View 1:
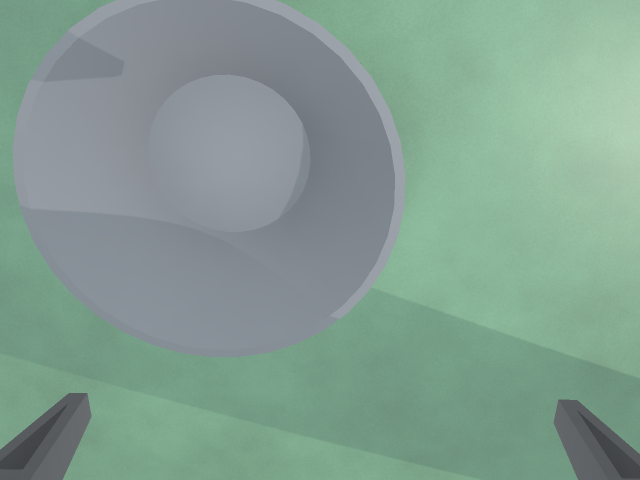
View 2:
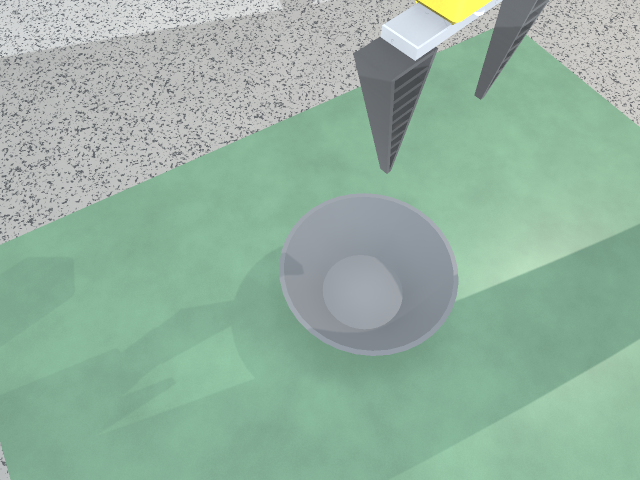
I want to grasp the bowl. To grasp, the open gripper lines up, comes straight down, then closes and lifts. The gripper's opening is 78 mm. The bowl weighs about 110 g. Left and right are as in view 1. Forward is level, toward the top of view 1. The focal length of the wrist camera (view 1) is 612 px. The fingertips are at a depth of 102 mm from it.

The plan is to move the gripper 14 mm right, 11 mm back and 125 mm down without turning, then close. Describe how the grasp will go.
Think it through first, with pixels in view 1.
Open fingertips: (254, 204) and (470, 206)
Their height above the table: 39 mm
Way in: clear.
The fingers overlap it by 10 mm from their tips.
Width at the pads: 10 mm
Once gripped, the pads press on it about 20° from head-on.
Weight: about 110 g
Center of mass: (222, 170), 61 mm horizontally from the middle of where it's gripped
That's more twist than the pads can resist.
Answer: It swings in the fingers, since they grip too far from its center of mass.
